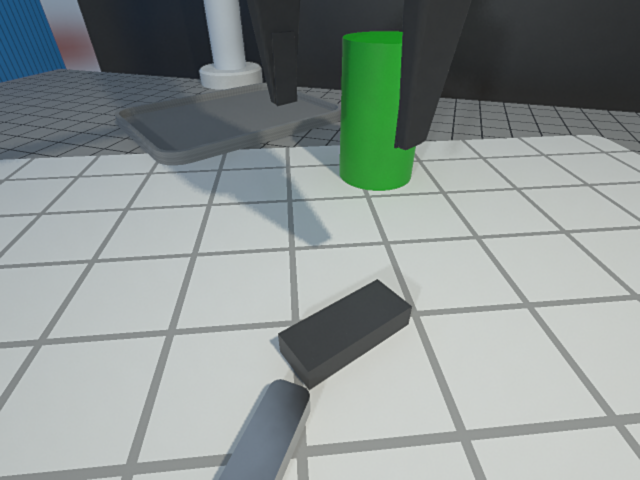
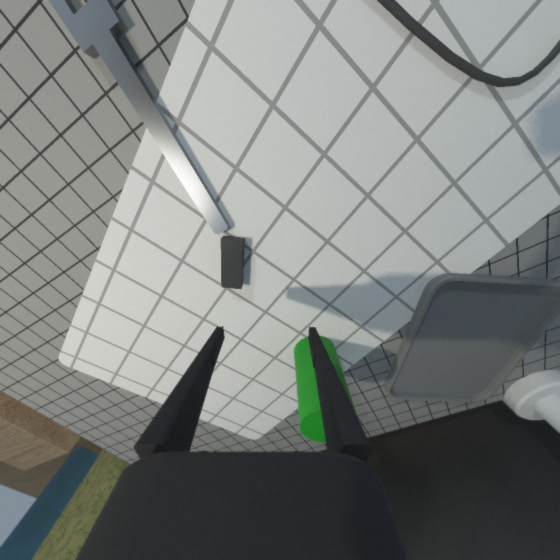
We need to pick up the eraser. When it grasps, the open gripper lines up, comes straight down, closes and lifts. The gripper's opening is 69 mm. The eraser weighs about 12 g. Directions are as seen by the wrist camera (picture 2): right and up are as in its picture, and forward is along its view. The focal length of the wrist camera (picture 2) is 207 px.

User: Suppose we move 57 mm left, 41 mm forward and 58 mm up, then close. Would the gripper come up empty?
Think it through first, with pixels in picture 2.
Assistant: Open fingertips: [179, 264] and [247, 264]
Their height above the table: 16 mm
Way in: clear.
Between the pads: nothing. They close 4 mm short of it.
Answer: Yes

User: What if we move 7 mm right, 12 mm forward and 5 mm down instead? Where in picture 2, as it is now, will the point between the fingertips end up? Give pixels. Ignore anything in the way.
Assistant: [275, 333]

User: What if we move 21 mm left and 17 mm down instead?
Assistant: [241, 352]

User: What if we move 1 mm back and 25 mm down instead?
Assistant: [266, 362]

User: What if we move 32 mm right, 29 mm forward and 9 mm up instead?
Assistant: [301, 314]

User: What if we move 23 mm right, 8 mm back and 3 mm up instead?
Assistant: [295, 330]

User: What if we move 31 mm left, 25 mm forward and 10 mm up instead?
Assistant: [234, 315]

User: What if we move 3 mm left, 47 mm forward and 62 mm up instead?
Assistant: [266, 261]

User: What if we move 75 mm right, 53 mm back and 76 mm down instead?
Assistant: [393, 489]
